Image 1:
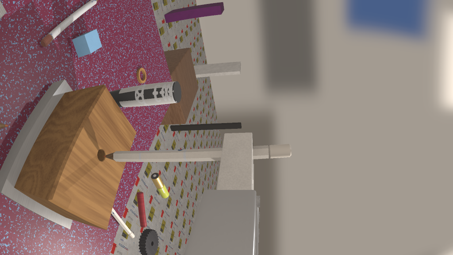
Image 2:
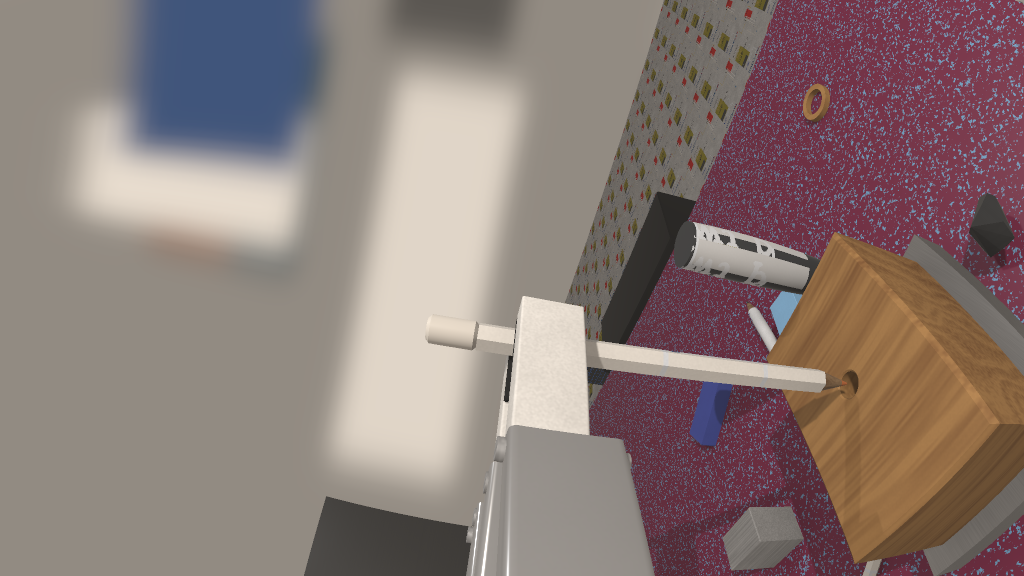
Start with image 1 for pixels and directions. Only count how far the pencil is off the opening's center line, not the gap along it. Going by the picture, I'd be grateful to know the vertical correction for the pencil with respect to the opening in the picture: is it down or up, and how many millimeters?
Up, 1.0 mm
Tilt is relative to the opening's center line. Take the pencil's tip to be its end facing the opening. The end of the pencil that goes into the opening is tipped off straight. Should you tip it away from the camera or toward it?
toward
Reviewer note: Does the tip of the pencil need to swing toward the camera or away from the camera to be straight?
The tip needs to swing 1.6° toward the camera.
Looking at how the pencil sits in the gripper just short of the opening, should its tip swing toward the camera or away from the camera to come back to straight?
Its tip should swing 1.6° toward the camera.
